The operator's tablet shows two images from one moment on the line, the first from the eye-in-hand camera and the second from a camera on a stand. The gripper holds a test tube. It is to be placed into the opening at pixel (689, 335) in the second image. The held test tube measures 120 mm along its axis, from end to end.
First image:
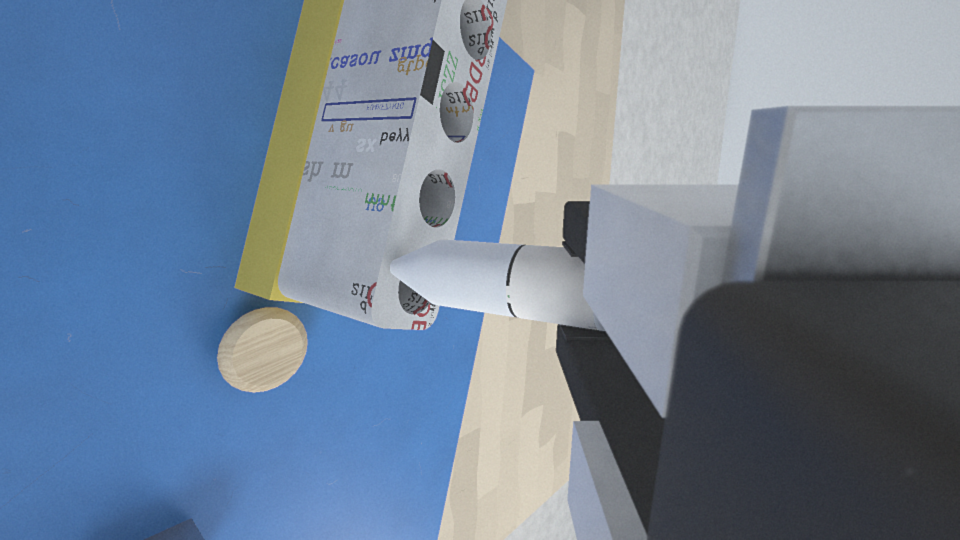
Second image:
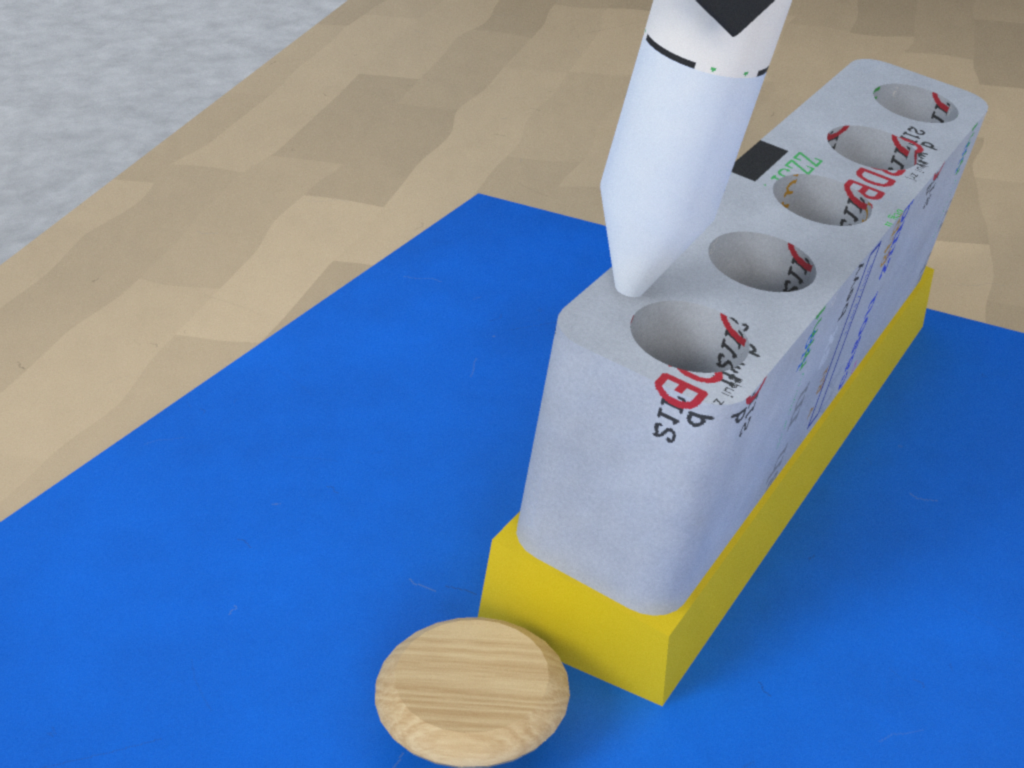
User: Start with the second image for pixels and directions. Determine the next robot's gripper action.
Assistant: Swing the test tube's rear end 4 degrees left and 3 degrees to the near side, pivoting on its tip. Shift the test tube 16.0 mm right and 12.0 mm to the near side. Then guide it straight in.
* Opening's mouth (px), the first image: x=418, y=286
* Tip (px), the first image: x=394, y=267
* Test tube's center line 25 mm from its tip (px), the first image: x=443, y=272
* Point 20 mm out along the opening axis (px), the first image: x=452, y=294
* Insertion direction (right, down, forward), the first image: [-0.84, -0.16, 0.52]
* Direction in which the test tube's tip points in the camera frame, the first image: [-0.87, -0.09, 0.48]
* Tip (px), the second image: x=629, y=289
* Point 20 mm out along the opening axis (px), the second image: x=710, y=260
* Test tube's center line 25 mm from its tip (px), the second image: x=659, y=195
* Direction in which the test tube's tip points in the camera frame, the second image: [-0.22, 0.80, 0.56]
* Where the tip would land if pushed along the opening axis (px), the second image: x=628, y=290
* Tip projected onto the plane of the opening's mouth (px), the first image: x=394, y=267
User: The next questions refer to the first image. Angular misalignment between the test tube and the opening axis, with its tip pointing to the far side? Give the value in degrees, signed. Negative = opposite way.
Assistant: -3
